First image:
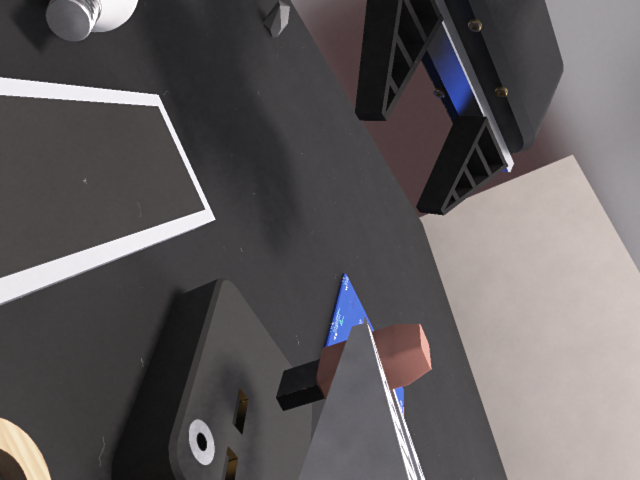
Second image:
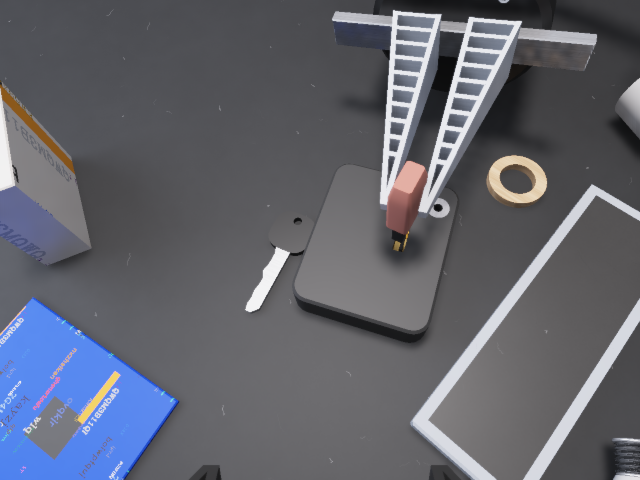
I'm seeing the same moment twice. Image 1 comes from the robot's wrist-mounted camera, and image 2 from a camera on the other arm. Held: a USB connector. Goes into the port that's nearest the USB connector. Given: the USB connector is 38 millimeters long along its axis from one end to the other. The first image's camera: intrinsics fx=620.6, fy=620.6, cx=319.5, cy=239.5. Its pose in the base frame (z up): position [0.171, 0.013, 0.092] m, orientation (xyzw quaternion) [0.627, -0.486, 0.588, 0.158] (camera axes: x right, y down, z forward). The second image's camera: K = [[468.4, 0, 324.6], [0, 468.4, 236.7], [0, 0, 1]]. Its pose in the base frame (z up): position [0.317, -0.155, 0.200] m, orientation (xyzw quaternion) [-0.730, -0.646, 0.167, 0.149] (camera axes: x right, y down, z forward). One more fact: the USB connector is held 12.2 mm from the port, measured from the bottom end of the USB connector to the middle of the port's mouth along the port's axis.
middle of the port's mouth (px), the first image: [240, 410]
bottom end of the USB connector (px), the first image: [282, 390]
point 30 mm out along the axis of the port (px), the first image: [345, 373]
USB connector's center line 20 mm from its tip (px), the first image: [355, 367]
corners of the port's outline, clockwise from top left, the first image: [239, 386], [248, 399], [242, 435], [232, 423]
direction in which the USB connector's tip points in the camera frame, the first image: [-0.91, 0.34, 0.24]
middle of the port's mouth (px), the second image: [401, 238]
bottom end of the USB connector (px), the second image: [402, 229]
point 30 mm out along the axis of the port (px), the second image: [408, 203]
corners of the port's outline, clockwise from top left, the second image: [399, 224], [410, 227], [403, 252], [391, 249]
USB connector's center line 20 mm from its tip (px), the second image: [405, 204]
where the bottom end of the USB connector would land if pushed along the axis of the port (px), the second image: [400, 242]
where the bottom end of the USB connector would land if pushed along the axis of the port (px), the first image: [241, 405]

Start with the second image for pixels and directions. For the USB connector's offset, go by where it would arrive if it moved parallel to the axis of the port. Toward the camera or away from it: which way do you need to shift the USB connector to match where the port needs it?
Away

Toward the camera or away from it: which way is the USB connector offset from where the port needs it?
Toward

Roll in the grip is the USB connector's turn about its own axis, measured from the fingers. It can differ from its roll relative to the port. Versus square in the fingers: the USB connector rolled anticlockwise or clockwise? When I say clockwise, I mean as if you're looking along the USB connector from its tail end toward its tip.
clockwise

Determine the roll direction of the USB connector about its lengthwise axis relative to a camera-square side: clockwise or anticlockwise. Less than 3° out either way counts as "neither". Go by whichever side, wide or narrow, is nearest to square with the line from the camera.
clockwise

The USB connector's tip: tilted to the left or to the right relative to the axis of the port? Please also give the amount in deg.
right, 2.5°

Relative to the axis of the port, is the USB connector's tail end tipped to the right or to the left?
left

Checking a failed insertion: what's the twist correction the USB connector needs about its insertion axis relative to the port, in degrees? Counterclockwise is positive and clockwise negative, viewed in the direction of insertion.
10.8°

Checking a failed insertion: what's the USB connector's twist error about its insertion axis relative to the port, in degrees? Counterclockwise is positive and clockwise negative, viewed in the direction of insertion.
-10.8°

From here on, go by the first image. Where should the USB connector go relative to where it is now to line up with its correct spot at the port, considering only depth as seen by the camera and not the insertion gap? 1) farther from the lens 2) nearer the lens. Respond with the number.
2

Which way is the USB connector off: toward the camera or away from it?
Away from the camera, 1.5 mm.
